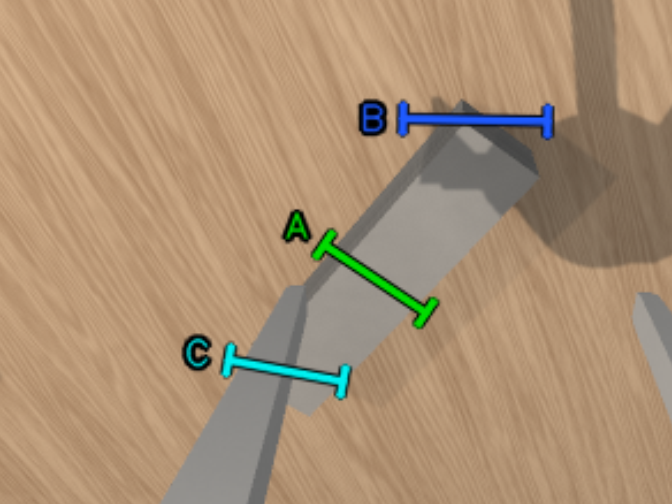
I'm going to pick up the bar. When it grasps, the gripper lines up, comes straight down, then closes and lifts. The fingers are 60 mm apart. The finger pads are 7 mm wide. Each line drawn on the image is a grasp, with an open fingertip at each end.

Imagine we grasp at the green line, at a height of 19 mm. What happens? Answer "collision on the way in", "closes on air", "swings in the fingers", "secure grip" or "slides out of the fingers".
secure grip
